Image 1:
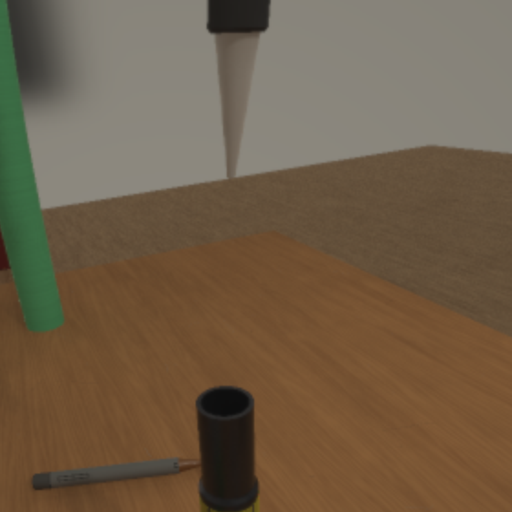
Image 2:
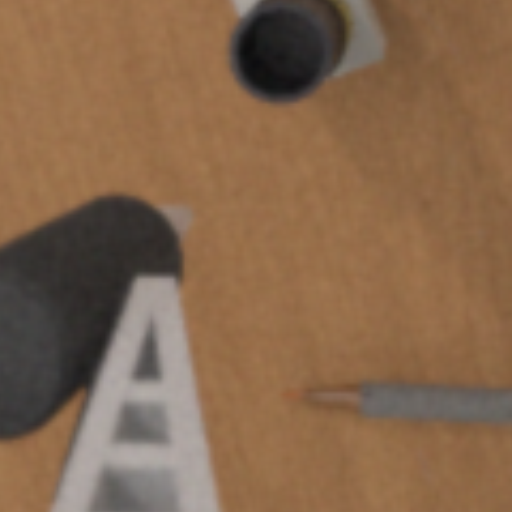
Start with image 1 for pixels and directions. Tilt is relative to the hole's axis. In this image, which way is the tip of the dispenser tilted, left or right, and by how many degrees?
Left, 4 degrees
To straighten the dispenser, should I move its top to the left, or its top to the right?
Top to the left
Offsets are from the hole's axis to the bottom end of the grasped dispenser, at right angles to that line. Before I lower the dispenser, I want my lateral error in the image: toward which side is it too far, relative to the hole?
The right.
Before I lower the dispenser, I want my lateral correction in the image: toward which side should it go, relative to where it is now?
The left.
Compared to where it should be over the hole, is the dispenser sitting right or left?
right
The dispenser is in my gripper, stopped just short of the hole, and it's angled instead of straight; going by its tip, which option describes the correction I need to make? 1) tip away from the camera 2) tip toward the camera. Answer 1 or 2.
2
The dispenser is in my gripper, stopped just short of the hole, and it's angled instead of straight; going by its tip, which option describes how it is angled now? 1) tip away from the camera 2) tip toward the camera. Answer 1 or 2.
1
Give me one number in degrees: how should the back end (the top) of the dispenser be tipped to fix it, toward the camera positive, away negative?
-3°
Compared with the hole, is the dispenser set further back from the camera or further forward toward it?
Further back
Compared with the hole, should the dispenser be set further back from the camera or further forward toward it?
Further forward
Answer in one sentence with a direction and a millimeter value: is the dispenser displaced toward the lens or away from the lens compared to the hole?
It is displaced 18 mm away from the lens.
